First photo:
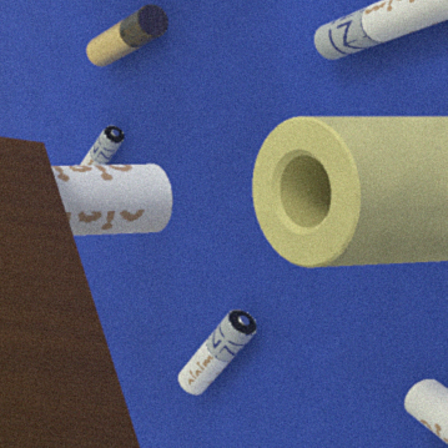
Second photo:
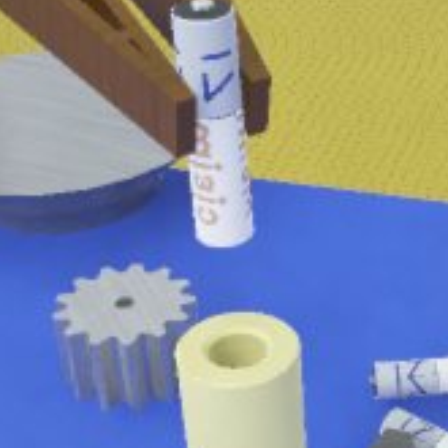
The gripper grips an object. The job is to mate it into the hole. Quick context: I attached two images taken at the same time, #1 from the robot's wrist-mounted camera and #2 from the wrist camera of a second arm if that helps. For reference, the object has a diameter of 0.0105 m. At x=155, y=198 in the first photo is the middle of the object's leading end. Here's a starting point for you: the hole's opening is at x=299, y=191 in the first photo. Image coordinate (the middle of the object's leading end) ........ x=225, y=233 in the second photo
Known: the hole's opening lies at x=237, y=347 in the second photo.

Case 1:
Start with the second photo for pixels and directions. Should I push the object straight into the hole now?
Not yet. Move the object 0.6 mm toward the viewer. Then push it straight in.
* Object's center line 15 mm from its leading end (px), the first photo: x=65, y=200
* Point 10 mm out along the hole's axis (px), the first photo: x=245, y=192
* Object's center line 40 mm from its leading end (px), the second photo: x=204, y=31
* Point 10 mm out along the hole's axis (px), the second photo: x=233, y=306
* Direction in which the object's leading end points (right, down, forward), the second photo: [0.00, 0.81, 0.58]
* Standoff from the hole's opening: 26.2 mm
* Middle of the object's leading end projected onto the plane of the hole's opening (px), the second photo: x=236, y=345
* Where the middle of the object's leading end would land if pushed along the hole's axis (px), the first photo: x=301, y=194

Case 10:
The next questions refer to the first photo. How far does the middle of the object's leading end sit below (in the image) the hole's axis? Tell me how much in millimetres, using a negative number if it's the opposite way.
+0.5
